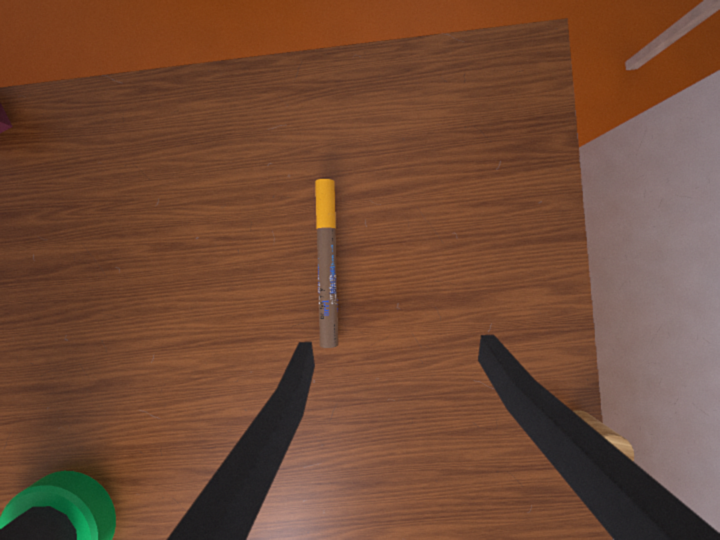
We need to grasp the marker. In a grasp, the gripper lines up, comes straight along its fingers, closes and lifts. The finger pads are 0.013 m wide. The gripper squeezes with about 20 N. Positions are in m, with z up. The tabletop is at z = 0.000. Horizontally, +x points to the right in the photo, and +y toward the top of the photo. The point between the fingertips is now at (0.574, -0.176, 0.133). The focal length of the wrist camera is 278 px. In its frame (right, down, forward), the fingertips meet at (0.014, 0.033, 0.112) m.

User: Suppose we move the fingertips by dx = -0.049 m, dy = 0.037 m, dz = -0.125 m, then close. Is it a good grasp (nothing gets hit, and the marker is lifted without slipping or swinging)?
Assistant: Yes.

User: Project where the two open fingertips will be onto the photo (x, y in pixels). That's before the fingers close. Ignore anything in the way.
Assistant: (285, 263) and (362, 260)

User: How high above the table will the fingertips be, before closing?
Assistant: 0.008 m

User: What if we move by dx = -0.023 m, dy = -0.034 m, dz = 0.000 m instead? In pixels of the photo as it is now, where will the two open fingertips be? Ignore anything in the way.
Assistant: (258, 436) and (421, 431)

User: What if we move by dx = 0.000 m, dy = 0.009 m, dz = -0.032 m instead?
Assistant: (325, 317) and (454, 311)

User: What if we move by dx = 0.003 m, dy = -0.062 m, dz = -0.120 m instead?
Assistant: (344, 381) and (423, 378)

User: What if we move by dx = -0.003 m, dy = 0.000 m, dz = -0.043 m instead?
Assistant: (322, 329) and (442, 324)

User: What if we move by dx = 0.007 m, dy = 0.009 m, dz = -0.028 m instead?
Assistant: (336, 318) and (469, 313)

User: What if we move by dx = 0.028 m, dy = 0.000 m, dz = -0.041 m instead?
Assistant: (378, 330) and (501, 325)

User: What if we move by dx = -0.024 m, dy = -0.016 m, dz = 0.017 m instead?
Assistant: (236, 416) and (428, 409)

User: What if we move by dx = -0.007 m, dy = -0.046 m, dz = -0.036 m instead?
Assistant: (314, 416) and (438, 412)
